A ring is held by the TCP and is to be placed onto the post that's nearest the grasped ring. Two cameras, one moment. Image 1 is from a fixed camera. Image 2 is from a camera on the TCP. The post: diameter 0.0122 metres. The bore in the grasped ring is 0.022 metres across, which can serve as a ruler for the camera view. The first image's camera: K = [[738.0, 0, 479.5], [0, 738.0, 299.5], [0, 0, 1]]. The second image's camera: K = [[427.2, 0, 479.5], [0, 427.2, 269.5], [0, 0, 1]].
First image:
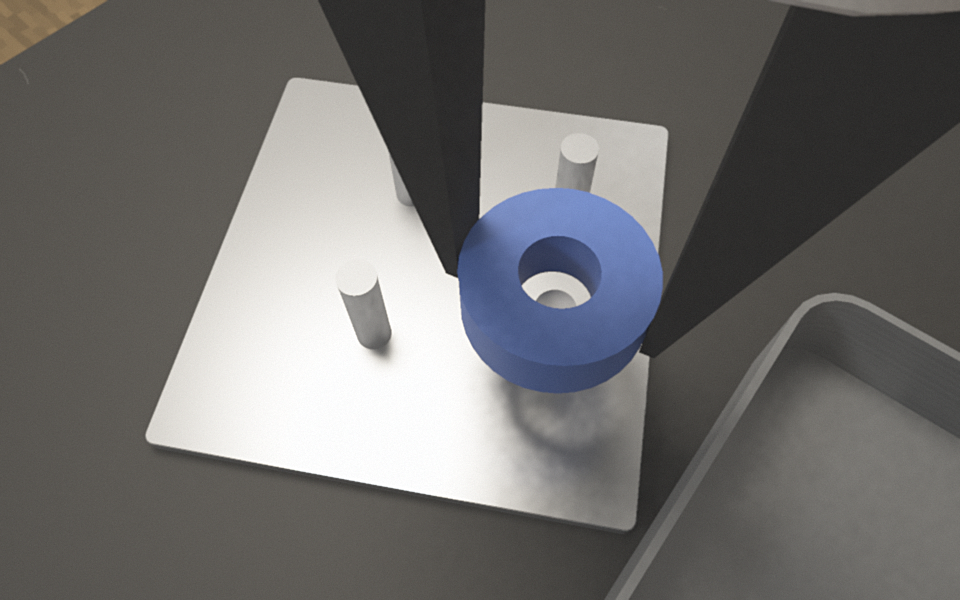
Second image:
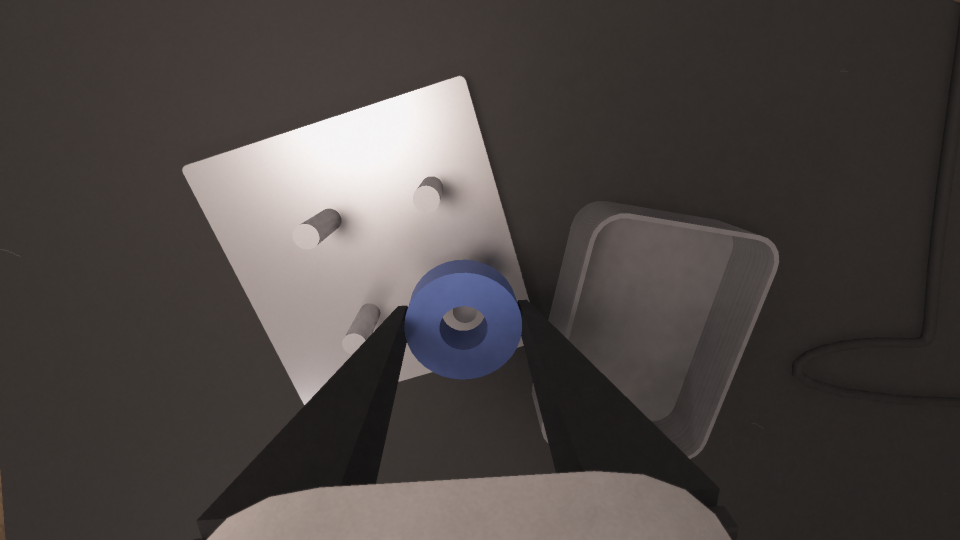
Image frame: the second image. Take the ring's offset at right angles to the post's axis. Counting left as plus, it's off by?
0.8 mm
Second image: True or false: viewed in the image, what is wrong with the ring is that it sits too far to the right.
False
